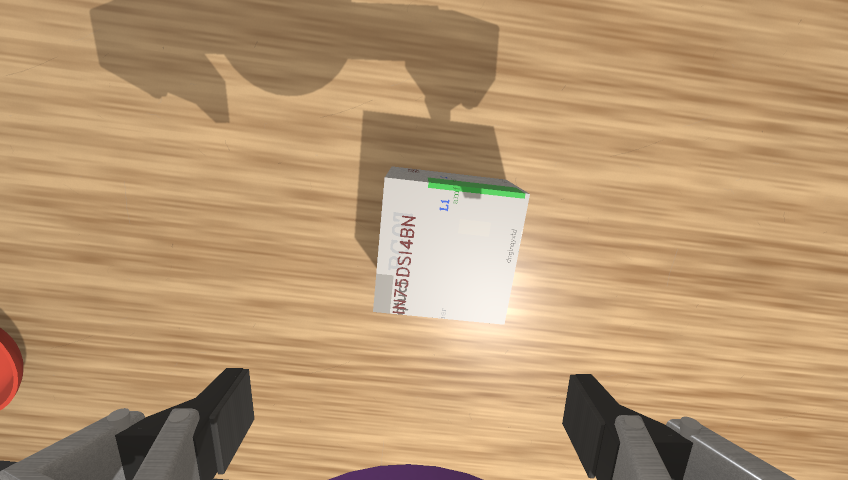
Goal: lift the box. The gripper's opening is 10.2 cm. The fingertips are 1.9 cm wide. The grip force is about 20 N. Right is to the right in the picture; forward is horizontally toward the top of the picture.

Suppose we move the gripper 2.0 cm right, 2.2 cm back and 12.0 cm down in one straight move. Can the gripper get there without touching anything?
Yes.

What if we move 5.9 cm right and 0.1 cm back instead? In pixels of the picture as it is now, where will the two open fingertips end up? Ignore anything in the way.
(433, 395) and (740, 400)

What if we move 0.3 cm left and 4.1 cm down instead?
(285, 329) and (523, 334)

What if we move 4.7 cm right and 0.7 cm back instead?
(399, 411) and (702, 415)

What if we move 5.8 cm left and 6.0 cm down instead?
(179, 310) and (397, 314)
